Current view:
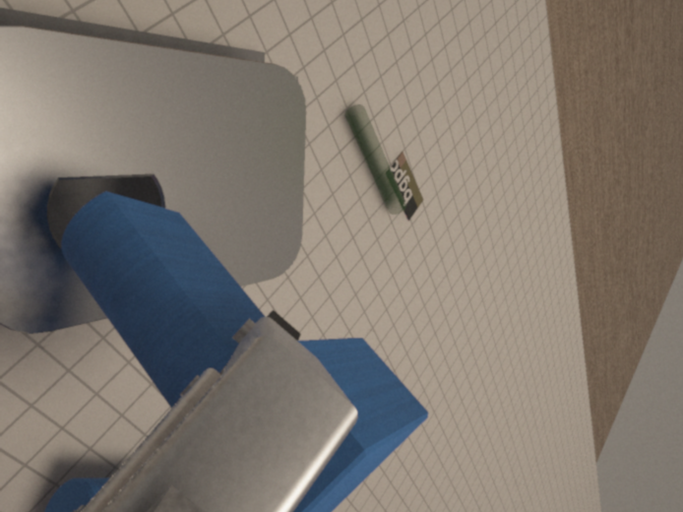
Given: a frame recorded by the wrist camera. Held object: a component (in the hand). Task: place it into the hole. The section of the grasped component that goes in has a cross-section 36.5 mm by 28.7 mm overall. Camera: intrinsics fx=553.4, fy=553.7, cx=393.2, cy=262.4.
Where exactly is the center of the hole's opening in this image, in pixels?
(111, 210)

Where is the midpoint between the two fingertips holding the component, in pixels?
(232, 380)

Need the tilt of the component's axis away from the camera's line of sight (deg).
53

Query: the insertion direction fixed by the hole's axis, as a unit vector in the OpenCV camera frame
[-0.79, -0.21, 0.58]

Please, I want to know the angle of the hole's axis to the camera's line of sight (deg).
28

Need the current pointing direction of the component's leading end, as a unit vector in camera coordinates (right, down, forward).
[-0.66, -0.69, 0.30]

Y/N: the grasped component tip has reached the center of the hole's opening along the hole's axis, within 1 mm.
no

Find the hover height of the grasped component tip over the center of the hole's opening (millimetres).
22.5

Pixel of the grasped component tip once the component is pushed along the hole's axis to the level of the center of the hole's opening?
(88, 213)

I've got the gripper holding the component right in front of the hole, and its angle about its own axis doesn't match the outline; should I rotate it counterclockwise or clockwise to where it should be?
Rotate it 24° counterclockwise.

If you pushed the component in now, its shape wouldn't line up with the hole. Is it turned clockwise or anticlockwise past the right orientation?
It's turned clockwise past it.

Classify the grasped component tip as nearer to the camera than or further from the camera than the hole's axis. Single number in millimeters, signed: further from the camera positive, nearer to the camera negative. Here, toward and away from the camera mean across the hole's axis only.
-6.8

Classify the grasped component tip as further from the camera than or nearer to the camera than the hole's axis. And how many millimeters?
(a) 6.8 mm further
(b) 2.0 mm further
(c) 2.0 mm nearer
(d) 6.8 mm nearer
d

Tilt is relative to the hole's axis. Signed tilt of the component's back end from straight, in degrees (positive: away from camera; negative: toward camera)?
+18°

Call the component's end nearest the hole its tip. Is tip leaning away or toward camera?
toward

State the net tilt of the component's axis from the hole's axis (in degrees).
33
